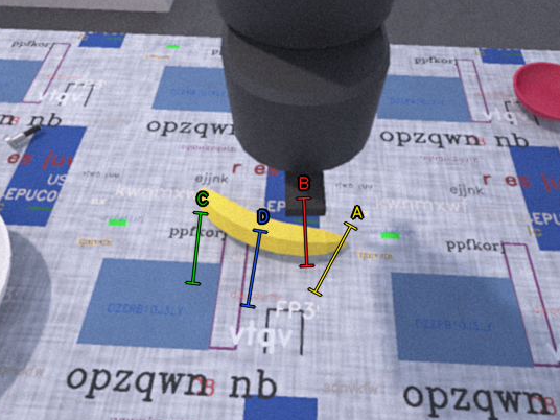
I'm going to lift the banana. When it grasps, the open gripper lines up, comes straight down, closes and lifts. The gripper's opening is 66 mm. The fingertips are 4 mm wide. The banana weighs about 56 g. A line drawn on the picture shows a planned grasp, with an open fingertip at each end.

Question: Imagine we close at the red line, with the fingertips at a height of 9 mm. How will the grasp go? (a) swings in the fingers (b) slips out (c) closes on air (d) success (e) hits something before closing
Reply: d
